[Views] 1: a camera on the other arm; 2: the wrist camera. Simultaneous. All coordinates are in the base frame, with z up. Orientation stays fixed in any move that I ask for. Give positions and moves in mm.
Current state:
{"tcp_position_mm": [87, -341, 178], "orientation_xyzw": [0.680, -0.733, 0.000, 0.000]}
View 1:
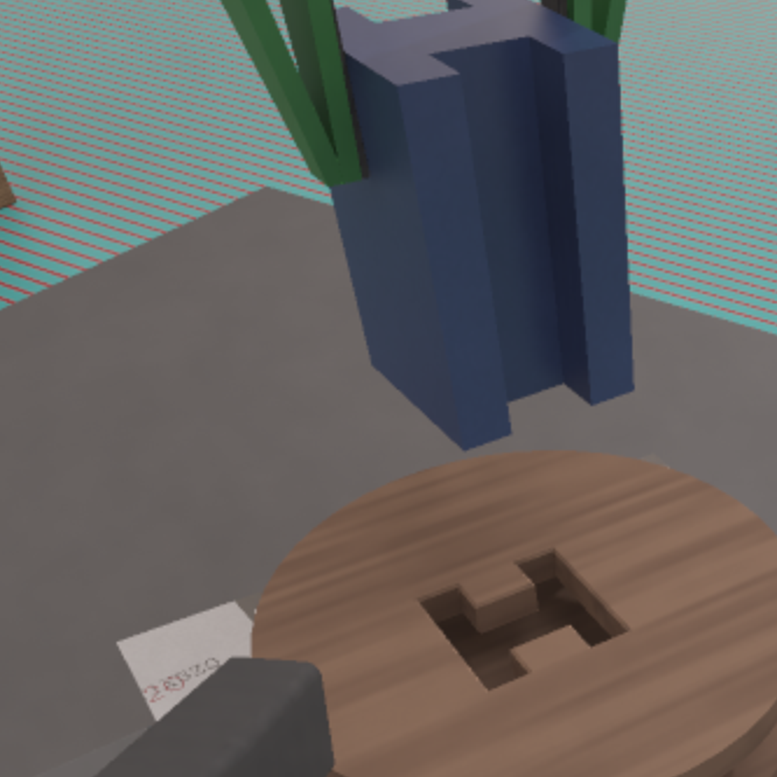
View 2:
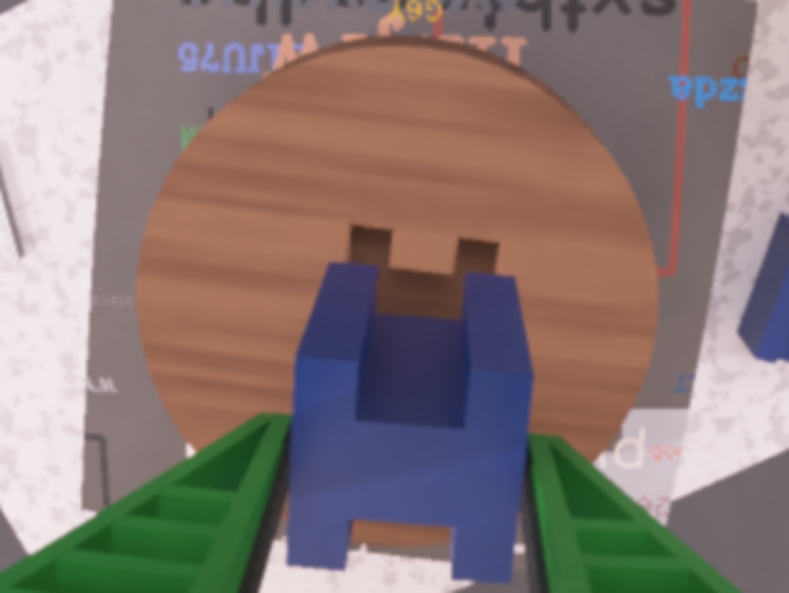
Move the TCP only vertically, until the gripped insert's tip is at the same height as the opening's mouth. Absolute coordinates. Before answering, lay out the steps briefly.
Now at [87, -341, 178]
Move by [0, 0, -45]
x: 87 + 0 = 87
y: -341 + 0 = -341
z: 178 - 45 = 133
Final answer: [87, -341, 133]
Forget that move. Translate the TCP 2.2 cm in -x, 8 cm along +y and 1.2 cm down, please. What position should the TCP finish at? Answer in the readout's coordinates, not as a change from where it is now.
[65, -261, 166]
